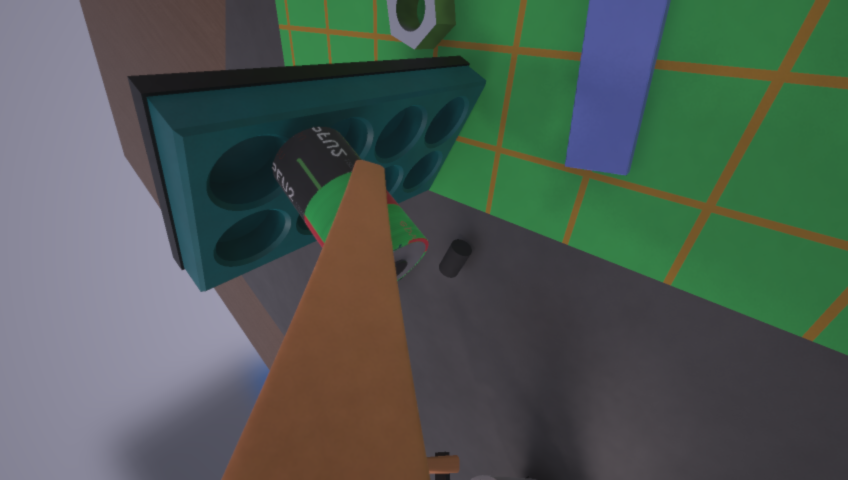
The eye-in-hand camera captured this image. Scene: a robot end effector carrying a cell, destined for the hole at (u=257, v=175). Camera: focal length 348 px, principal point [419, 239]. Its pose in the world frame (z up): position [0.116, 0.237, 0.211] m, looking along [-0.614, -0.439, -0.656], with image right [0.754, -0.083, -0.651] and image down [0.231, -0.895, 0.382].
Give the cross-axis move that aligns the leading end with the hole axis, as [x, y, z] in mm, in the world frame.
[-3.4, -4.9, 20.6]
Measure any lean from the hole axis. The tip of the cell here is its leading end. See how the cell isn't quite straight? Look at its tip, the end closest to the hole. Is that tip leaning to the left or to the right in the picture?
Right
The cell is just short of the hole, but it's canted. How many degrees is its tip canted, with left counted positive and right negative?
-5°
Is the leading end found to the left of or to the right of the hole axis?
Right
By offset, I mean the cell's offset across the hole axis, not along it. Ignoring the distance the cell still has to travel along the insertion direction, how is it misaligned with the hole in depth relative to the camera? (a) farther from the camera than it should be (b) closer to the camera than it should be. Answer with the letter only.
a
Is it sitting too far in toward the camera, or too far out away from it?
Too far out away from it
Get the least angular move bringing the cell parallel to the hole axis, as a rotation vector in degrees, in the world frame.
[4, 5, 0]
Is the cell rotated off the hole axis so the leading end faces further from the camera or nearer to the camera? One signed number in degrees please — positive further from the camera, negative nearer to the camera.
4
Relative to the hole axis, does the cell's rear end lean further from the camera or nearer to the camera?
Nearer
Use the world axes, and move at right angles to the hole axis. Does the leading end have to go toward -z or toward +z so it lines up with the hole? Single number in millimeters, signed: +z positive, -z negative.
20.6
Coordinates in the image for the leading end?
[310, 159]
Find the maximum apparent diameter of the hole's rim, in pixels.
91
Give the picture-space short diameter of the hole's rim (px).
59
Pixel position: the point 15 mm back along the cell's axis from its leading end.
[328, 183]
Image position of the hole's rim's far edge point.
[277, 193]
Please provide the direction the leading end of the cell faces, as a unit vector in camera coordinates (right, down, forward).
[-0.59, -0.73, 0.33]
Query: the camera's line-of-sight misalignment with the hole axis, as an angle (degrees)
51
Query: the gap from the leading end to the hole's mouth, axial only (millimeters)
4.7
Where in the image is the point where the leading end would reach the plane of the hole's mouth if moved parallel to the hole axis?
[304, 152]
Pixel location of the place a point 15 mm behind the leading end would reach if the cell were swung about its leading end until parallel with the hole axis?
[332, 182]
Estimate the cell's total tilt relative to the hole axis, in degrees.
6
